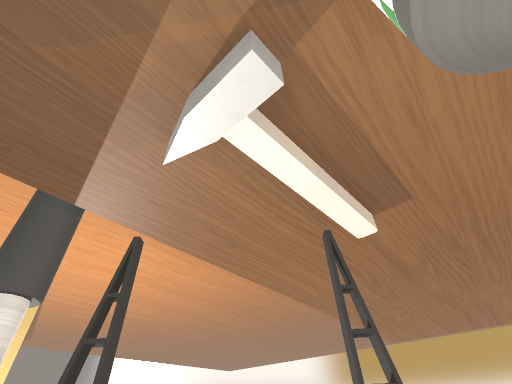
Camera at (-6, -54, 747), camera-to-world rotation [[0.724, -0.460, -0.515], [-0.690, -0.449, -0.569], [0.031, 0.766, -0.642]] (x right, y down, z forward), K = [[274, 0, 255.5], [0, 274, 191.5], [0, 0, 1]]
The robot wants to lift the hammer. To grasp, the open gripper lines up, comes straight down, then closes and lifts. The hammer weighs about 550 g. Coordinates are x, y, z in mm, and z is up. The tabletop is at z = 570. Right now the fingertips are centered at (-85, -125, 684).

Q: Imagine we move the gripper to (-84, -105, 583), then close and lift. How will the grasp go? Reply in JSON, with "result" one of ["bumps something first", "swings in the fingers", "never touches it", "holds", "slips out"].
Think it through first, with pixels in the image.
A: Open fingertips: (151, 89) and (278, 85)
Their height above the table: 13 mm
Way in: clear.
The fingers overlap it by 14 mm from their tips.
Width at the pads: 39 mm
Once gripped, the pads press on it about 25° from head-on.
Weight: about 550 g
Center of mass: (234, 114), 21 mm horizontally from the middle of where it's gripped
That's more twist than the pads can resist.
Answer: {"result": "swings in the fingers"}
